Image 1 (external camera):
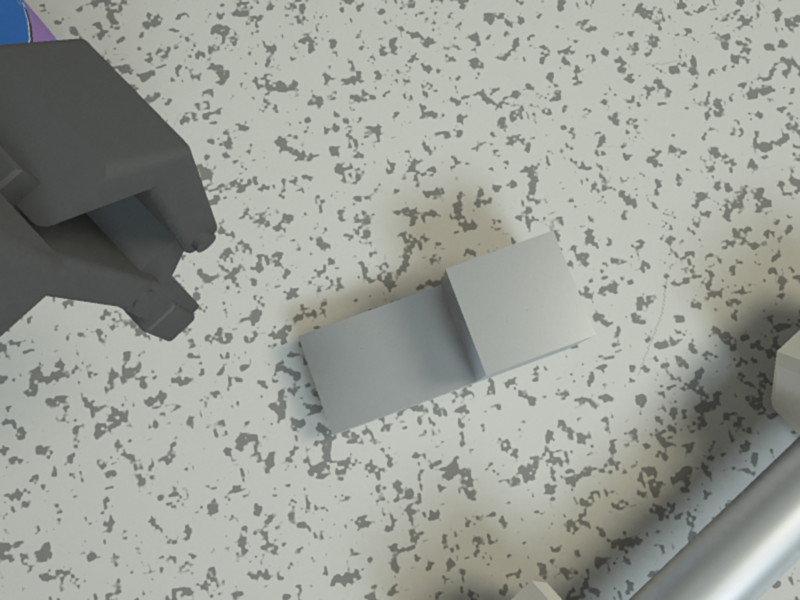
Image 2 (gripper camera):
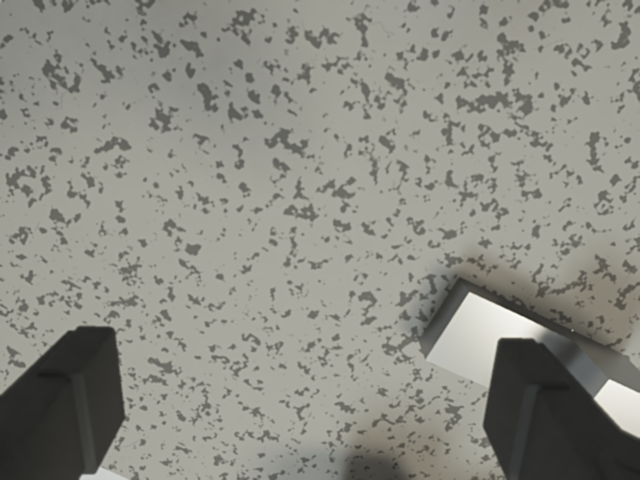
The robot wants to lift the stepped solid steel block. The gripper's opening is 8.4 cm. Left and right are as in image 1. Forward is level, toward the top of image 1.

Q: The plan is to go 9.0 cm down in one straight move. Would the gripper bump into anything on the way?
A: No.
